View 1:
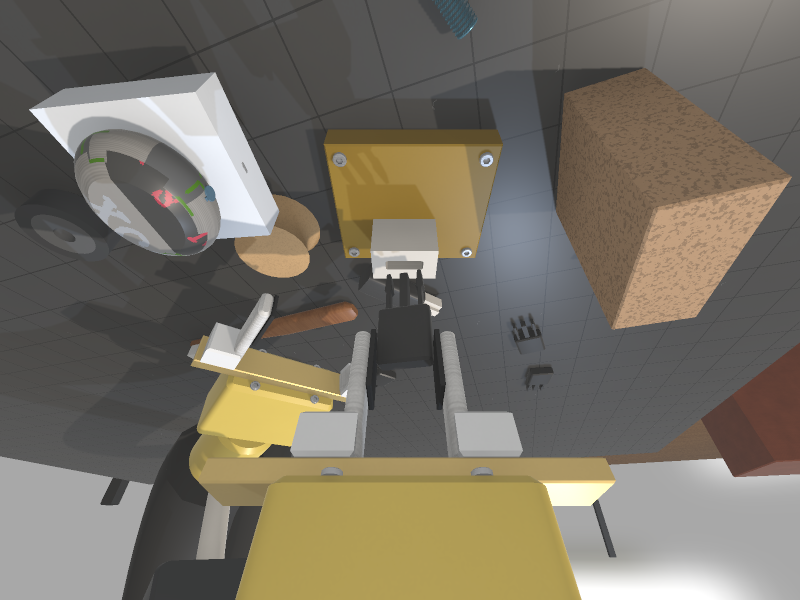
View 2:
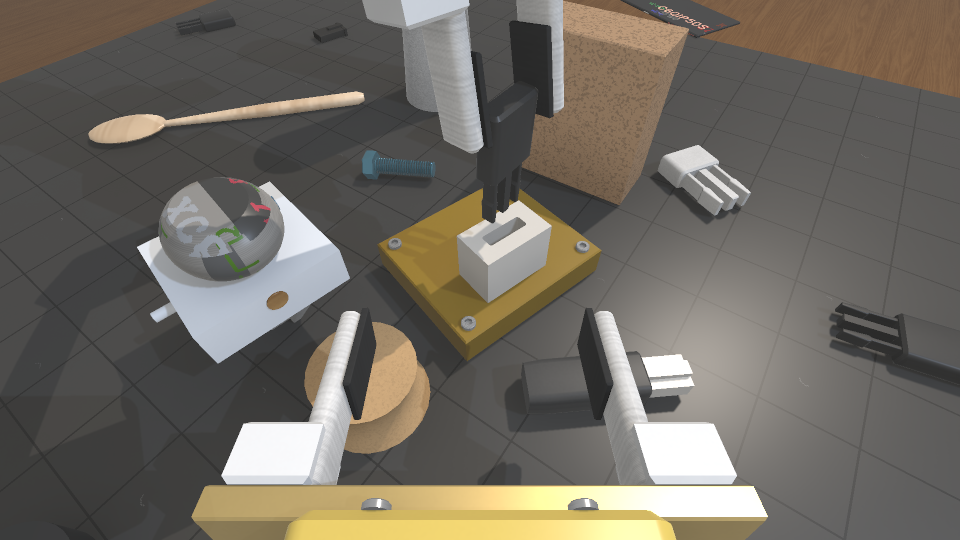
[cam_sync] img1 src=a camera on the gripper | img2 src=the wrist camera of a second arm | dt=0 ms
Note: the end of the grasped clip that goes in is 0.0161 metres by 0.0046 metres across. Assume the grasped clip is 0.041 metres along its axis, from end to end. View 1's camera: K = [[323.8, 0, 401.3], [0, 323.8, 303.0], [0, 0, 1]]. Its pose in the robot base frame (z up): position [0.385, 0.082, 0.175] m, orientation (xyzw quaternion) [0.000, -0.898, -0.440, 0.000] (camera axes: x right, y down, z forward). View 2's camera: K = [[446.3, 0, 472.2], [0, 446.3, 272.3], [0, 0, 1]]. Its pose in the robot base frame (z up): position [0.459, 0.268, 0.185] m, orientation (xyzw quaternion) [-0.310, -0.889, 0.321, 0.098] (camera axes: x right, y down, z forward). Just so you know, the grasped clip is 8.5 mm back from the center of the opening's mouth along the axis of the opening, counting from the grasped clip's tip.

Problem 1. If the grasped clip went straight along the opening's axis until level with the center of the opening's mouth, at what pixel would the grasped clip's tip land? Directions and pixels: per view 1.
(404, 261)
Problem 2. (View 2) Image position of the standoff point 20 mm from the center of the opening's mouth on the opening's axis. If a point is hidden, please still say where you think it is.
(506, 186)
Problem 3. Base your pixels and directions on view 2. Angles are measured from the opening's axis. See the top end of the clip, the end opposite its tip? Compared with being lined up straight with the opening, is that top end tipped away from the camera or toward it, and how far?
Toward the camera, 2.2 degrees.
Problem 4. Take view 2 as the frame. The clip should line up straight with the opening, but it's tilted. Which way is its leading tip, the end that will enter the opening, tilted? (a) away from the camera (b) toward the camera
a
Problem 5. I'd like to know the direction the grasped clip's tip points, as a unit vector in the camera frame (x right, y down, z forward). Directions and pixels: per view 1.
[0.00, -0.82, 0.57]
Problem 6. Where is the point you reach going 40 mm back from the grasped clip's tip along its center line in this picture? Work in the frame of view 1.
(405, 362)
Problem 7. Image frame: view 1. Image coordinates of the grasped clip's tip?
(404, 275)
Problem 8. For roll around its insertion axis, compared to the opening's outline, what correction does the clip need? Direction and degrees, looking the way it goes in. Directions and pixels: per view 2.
Clockwise 13.5°
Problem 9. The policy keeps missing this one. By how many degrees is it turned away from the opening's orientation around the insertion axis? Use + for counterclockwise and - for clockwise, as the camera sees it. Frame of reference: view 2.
13.5°
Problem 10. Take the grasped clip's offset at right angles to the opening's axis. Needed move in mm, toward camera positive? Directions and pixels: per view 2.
2.0 mm
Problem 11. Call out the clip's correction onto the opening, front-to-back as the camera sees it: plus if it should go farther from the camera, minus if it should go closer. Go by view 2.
-2.0 mm
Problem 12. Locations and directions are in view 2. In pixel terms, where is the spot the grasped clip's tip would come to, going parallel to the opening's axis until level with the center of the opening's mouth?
(499, 226)
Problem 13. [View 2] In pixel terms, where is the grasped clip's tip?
(500, 208)
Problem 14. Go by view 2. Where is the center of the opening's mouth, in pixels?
(504, 230)
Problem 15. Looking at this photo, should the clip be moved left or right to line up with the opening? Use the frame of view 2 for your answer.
It should be moved right.
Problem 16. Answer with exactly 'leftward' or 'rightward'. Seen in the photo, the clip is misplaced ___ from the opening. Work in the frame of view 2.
leftward
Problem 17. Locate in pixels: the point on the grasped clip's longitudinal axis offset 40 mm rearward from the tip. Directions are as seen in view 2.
(508, 101)
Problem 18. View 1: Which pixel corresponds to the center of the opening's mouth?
(404, 265)
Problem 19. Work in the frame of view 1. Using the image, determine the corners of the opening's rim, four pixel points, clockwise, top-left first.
(385, 261), (423, 261), (422, 269), (385, 269)
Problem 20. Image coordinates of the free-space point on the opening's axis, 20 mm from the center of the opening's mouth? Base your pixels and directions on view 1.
(404, 300)
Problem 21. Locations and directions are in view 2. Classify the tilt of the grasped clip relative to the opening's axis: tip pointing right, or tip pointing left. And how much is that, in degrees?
left, 1.8°
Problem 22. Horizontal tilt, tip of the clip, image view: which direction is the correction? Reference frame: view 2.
Right
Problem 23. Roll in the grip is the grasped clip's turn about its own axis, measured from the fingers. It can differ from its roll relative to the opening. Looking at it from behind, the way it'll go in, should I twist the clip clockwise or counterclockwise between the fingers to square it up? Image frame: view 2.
clockwise
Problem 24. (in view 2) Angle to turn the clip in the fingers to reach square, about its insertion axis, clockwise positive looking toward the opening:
+13.5°
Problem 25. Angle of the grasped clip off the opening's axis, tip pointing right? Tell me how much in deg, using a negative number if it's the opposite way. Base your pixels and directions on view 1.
+0.1
